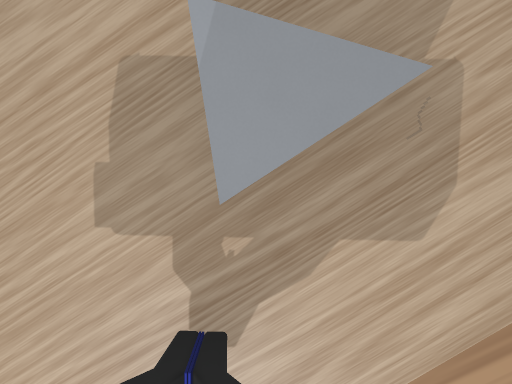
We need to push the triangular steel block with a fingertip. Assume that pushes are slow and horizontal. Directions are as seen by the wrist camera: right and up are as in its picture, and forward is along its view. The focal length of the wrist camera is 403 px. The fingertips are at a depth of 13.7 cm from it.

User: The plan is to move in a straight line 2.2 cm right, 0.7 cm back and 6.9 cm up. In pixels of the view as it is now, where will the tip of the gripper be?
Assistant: [266, 150]

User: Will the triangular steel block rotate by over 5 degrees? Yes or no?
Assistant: Yes

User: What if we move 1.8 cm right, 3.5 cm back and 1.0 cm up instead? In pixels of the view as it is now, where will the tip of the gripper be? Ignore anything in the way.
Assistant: [252, 372]

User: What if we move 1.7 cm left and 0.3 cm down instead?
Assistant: [152, 364]
